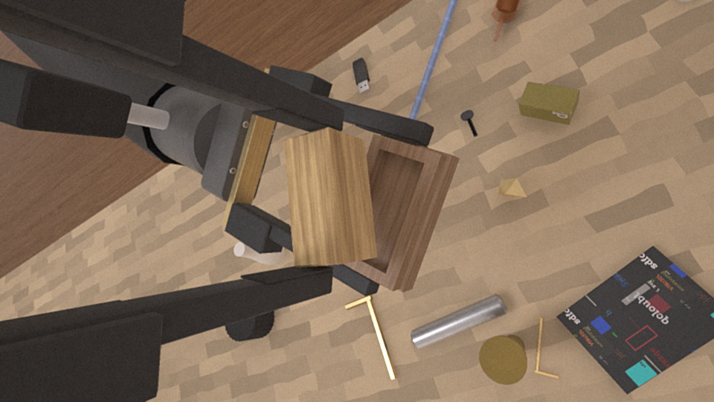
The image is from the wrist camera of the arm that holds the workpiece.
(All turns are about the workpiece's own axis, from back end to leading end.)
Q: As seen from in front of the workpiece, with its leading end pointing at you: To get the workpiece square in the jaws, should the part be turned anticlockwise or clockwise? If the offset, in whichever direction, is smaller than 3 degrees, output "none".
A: Anticlockwise
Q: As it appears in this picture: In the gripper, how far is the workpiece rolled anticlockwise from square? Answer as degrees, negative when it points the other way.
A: 11
